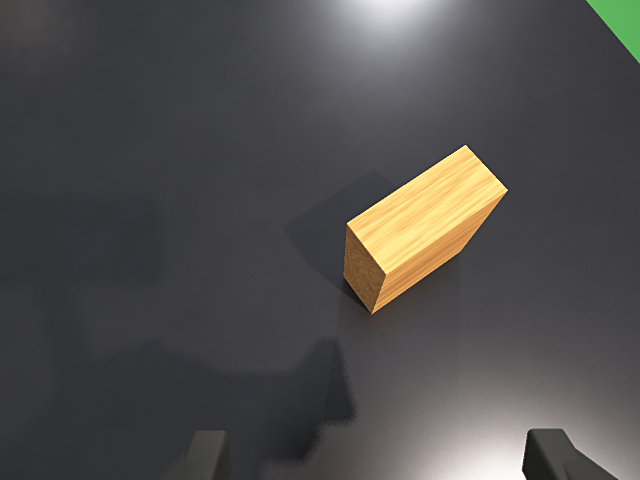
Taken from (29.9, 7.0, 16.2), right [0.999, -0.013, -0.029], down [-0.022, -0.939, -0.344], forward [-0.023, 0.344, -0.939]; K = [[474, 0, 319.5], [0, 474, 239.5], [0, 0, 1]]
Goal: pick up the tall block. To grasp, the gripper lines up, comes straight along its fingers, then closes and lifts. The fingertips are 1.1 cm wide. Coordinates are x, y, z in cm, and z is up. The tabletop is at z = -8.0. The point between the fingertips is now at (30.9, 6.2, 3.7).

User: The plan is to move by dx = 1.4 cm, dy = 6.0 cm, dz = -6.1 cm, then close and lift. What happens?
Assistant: It slips out as the fingers close.
